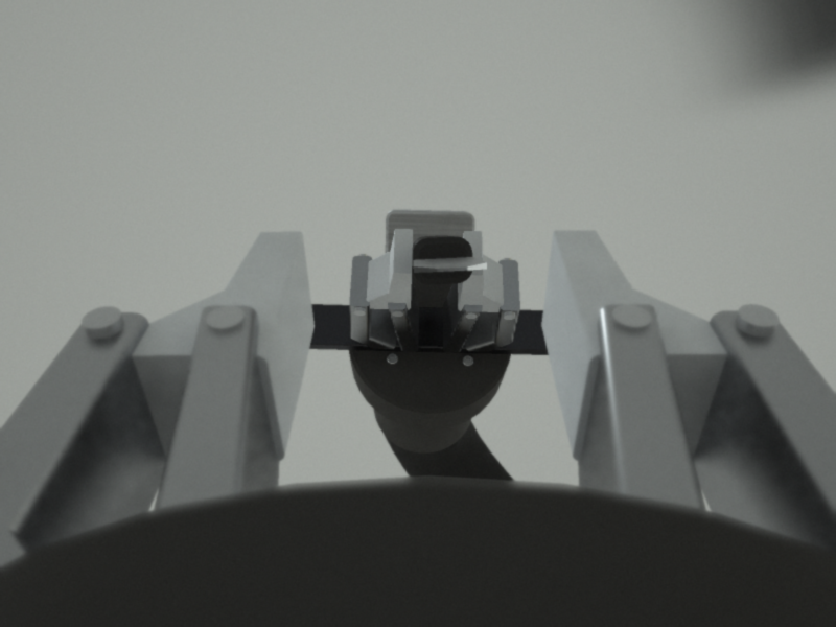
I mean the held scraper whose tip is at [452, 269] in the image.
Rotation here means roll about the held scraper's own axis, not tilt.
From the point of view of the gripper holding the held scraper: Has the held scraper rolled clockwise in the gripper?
yes
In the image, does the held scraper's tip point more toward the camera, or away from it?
toward
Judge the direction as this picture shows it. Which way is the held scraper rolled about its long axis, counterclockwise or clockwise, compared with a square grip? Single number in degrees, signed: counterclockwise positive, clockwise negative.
+5
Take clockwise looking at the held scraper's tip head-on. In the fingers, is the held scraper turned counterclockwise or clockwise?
counterclockwise
